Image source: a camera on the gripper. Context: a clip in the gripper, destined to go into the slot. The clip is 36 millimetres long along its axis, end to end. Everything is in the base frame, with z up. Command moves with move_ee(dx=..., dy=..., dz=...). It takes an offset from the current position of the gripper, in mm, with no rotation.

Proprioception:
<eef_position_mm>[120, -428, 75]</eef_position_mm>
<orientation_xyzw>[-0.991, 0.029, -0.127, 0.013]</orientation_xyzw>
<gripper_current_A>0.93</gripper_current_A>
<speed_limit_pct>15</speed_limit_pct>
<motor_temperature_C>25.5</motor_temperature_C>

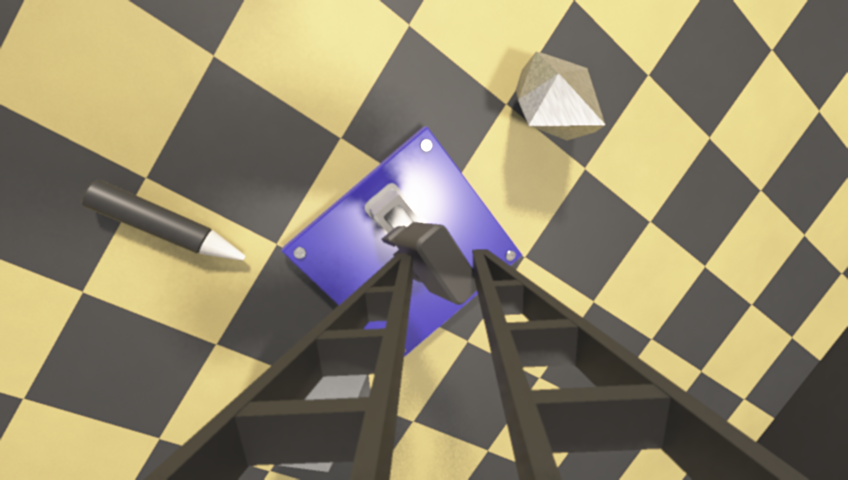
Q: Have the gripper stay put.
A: move_ee(dx=0, dy=0, dz=0)
